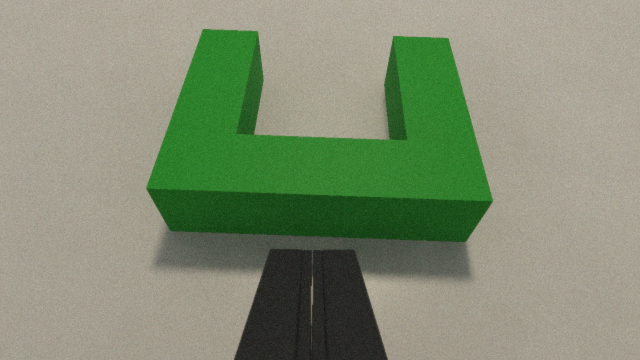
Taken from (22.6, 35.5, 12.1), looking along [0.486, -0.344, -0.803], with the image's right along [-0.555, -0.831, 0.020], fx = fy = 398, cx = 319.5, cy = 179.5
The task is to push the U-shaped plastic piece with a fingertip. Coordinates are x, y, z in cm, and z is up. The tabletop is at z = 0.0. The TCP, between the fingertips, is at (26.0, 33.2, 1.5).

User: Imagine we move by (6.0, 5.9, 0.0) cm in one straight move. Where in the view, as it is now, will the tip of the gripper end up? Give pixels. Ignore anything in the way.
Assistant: (36, 228)

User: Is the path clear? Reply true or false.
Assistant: true
